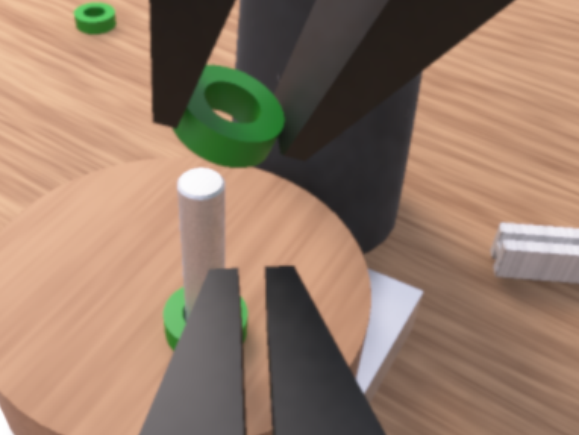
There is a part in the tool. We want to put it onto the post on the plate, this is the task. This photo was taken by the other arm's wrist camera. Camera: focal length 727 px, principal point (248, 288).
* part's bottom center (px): (219, 130)
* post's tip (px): (200, 181)
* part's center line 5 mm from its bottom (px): (230, 108)
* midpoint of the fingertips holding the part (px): (226, 114)
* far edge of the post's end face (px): (200, 168)
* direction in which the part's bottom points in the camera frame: [-0.37, 0.58, 0.73]
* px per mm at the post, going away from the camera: 3.5
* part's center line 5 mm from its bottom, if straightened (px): (219, 105)
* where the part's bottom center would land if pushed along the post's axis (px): (220, 177)
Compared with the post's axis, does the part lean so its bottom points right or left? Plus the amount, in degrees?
left, 20 degrees
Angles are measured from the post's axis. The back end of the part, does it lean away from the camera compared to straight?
No
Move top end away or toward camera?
away
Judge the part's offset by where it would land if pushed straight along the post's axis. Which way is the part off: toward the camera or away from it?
Away from the camera, 1 mm.
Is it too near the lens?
No
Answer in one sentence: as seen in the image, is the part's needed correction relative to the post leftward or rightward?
Its needed correction is leftward.
